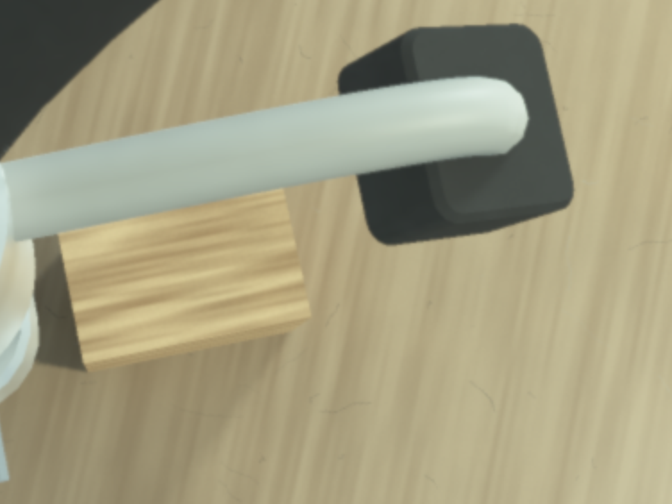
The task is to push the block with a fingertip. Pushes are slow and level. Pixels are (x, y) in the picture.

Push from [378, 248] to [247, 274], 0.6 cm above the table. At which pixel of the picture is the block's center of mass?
[180, 281]

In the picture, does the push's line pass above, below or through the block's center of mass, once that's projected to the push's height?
Through it

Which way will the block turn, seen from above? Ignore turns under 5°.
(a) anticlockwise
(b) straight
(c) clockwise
b
